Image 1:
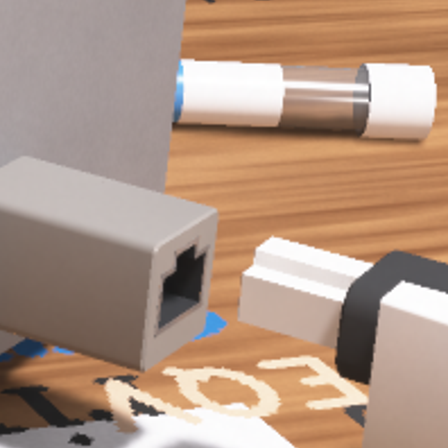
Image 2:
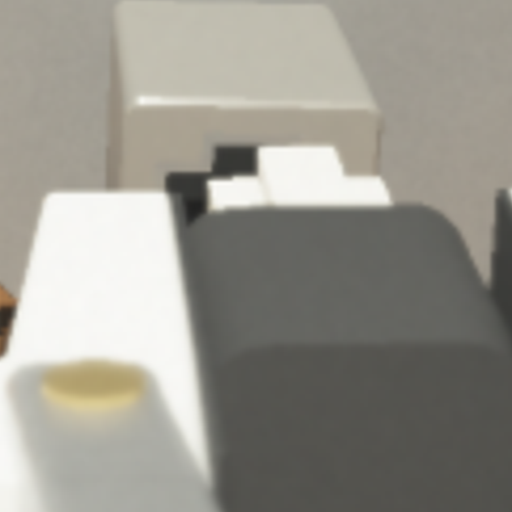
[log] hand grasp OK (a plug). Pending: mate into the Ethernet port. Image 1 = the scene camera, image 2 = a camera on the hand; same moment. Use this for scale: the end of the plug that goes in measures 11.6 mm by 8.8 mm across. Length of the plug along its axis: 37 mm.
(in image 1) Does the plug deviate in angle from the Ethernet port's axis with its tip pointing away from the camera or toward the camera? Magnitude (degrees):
Away, 0.1°

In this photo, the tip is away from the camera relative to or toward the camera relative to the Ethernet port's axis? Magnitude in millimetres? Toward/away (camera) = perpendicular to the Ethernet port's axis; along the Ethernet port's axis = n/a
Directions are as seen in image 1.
Away, 0.6 mm

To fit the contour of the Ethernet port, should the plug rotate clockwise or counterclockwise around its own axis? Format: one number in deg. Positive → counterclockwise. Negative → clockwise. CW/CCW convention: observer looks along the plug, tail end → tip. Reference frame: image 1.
-2.3

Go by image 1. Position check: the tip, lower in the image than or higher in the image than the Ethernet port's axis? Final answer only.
Higher

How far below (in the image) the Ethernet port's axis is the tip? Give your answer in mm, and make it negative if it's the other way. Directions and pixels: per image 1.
-3.8
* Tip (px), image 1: [258, 281]
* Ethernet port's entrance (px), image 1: [181, 290]
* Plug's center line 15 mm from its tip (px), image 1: [365, 312]
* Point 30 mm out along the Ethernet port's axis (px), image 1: [394, 351]
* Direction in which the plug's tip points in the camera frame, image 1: [-0.87, -0.27, 0.41]
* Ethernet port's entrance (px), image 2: [247, 220]
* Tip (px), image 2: [292, 223]
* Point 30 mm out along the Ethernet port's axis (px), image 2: [288, 383]
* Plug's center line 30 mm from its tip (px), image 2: [345, 399]
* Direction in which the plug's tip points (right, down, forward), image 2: [-0.01, -0.43, 0.90]
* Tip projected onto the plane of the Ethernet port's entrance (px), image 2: [279, 179]
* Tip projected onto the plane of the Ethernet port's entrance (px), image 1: [191, 262]

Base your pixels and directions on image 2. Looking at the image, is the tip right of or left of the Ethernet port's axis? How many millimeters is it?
Right, 3.0 mm

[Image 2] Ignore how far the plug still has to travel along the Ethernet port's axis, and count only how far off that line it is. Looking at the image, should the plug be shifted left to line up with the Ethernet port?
Yes

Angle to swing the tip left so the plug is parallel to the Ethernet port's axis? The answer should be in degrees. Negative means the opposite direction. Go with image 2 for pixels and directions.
0.1
